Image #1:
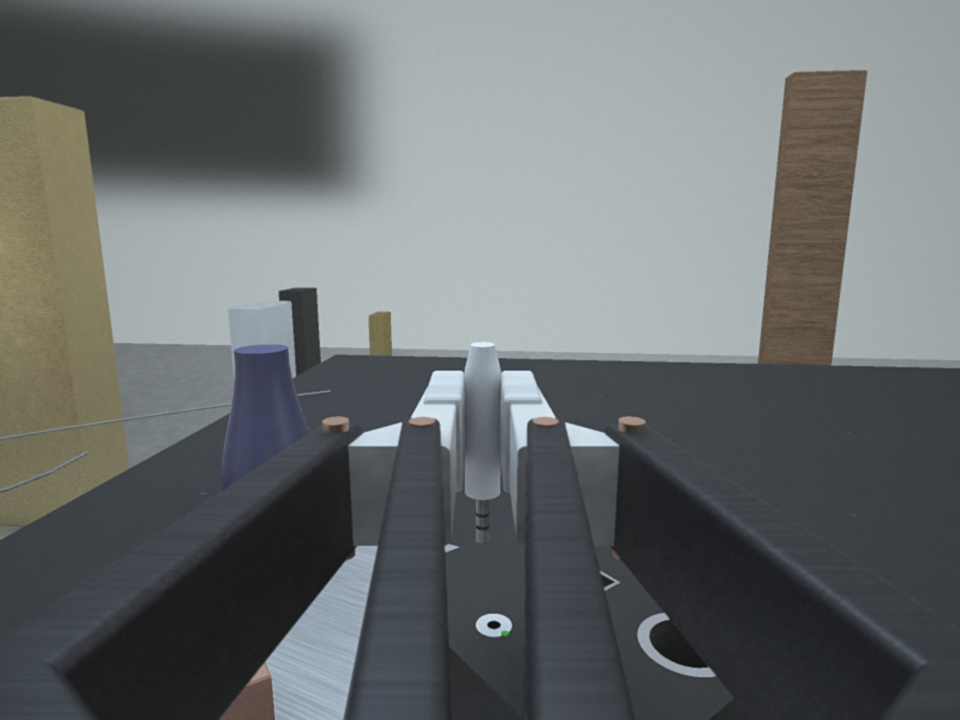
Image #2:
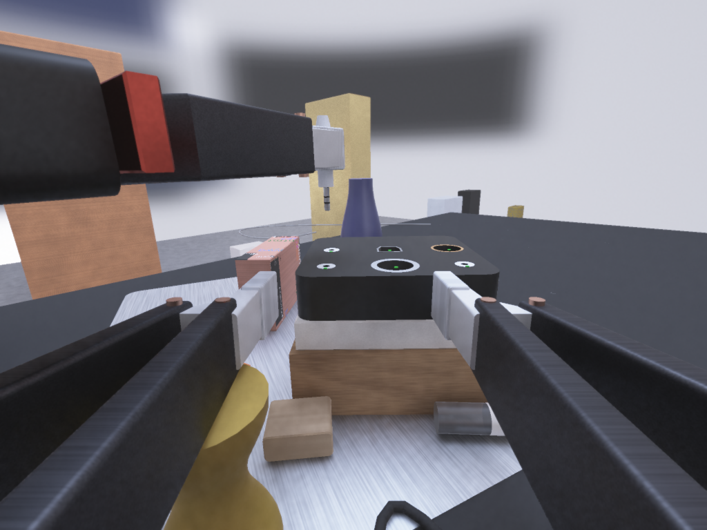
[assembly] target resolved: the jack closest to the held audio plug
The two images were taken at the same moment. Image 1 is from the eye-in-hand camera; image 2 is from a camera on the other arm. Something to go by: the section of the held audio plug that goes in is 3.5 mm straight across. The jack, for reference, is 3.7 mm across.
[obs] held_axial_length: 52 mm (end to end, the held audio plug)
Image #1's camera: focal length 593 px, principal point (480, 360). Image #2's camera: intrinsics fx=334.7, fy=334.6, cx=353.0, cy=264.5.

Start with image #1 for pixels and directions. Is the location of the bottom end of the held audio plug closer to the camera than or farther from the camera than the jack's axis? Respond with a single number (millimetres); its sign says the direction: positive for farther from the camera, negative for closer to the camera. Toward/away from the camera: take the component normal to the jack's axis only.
1

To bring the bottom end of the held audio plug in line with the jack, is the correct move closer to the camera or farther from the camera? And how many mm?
1 mm closer

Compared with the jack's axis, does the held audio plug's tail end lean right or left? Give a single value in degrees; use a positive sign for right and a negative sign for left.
0

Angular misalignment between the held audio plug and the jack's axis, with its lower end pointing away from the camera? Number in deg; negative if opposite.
1

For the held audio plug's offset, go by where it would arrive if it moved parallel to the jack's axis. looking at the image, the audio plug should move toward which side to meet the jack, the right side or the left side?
the right side

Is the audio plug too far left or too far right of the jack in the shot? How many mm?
Left, 3 mm
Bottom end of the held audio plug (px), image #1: (482, 541)
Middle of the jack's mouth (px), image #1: (493, 625)
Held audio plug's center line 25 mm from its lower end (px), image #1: (482, 451)
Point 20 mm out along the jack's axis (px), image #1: (494, 556)
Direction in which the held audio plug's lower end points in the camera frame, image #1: [0.00, 0.98, 0.22]
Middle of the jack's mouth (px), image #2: (331, 249)
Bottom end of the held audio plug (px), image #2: (327, 210)
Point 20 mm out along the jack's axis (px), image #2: (330, 217)
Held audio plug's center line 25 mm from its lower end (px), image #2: (325, 167)
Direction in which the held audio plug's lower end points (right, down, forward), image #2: [0.03, 0.96, 0.29]
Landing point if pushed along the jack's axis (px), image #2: (328, 249)
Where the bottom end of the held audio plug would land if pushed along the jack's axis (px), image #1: (482, 622)

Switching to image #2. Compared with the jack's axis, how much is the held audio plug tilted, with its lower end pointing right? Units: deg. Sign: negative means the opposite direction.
1
